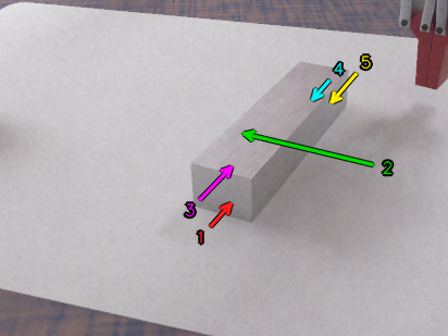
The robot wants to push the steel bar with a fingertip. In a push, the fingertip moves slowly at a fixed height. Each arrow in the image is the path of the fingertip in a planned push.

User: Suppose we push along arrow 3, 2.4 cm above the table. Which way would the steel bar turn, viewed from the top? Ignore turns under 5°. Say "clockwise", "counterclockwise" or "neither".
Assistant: neither
